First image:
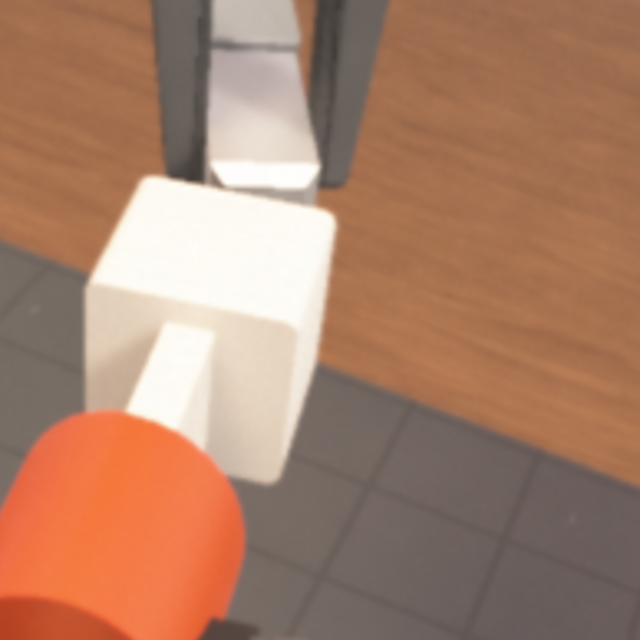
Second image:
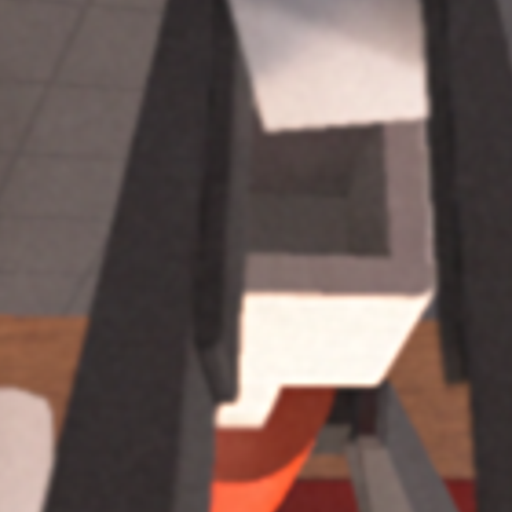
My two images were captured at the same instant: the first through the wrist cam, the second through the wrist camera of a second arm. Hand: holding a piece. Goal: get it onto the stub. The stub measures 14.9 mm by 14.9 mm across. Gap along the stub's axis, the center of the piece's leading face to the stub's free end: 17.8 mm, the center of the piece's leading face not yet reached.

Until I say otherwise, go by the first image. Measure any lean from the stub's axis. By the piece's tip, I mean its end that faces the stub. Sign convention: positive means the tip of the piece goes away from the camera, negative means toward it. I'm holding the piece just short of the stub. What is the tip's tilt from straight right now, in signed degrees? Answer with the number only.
2
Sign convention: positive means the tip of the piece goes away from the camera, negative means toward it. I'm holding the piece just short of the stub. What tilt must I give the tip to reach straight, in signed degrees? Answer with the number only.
-2
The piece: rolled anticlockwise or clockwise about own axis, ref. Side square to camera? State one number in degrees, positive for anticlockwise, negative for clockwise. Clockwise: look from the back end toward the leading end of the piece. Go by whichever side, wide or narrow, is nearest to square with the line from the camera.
14
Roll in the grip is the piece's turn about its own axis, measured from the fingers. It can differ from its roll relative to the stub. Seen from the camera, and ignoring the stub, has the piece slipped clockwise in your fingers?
Yes
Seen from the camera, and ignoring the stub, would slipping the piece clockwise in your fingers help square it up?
No
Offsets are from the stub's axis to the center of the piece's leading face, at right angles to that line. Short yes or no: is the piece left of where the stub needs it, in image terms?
Yes
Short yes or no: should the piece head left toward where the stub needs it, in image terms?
No
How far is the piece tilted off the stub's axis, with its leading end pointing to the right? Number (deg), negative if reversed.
17
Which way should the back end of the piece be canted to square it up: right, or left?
It should be canted right.
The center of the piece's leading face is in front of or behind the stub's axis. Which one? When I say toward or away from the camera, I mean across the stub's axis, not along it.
In front
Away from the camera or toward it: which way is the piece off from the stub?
toward
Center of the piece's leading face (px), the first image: [230, 277]
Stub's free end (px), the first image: [262, 219]
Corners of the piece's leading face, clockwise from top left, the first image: [140, 173], [336, 212], [313, 371], [135, 334]
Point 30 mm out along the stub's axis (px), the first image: [282, 351]
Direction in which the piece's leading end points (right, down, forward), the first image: [0.20, -0.70, 0.69]
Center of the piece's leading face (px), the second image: [309, 180]
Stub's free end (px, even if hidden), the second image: [349, 63]
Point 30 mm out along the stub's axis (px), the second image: [375, 206]
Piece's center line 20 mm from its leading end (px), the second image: [276, 262]
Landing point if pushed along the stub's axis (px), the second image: [287, 92]
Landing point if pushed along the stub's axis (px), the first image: [221, 202]
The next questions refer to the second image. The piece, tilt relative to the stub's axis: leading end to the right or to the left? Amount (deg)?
17° right
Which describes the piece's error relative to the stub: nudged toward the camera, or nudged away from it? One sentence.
It's nudged toward the camera.
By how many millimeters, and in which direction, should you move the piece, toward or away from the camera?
1.6 mm away from the camera
